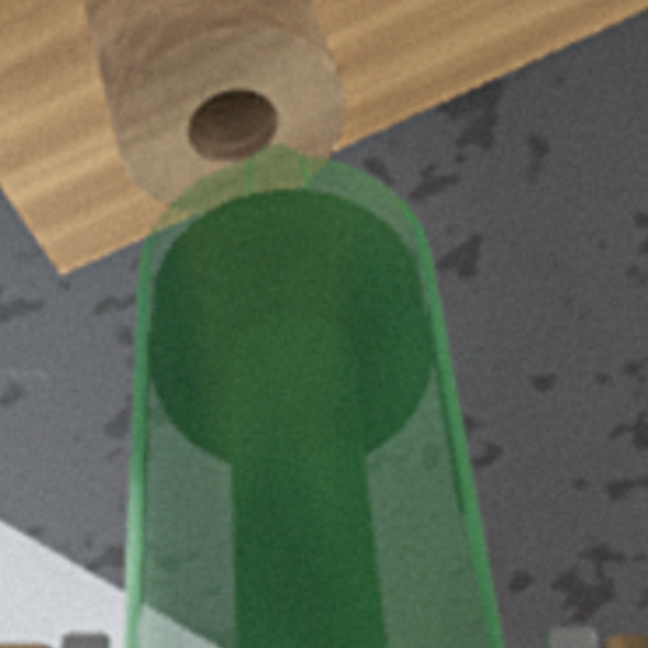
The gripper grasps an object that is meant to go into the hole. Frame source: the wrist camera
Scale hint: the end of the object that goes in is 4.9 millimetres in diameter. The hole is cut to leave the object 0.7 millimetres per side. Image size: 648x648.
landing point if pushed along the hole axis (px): (256, 108)
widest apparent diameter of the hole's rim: 93 px
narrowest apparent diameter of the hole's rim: 72 px
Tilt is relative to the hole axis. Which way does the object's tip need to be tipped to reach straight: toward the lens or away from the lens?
Toward the lens, by 10.6°.
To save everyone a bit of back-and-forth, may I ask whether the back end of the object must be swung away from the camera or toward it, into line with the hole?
Away
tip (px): (277, 170)
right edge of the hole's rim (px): (277, 112)
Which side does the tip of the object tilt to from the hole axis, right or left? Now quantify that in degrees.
7.3 deg right
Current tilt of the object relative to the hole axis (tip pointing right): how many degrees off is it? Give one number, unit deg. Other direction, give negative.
7.3
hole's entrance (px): (233, 126)
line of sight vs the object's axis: 30.6 deg
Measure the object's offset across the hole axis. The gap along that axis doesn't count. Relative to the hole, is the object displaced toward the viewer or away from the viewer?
Toward the viewer
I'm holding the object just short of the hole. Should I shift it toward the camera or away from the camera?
I should shift it away from the camera.
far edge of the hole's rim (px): (244, 160)
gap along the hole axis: 6.8 mm
